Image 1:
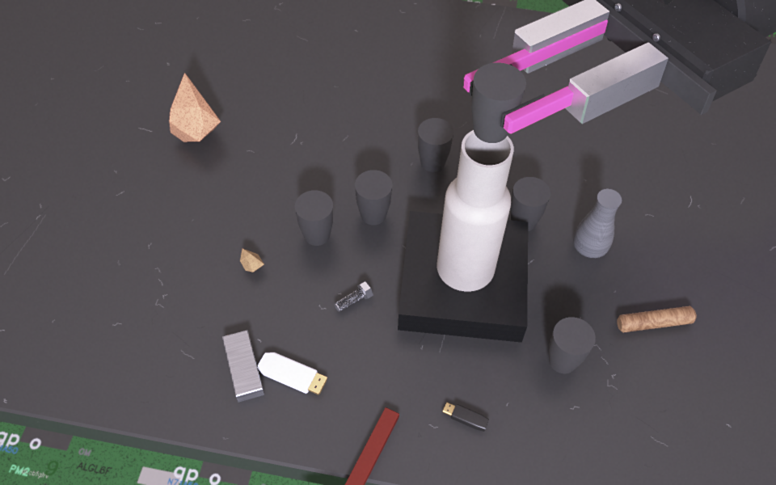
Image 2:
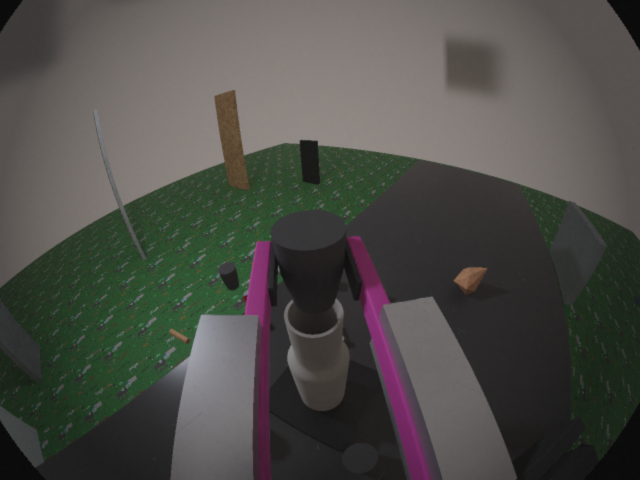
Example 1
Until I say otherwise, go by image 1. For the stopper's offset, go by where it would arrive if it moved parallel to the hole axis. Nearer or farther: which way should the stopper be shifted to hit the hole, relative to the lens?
Nearer

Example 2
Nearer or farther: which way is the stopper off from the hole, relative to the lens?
Farther
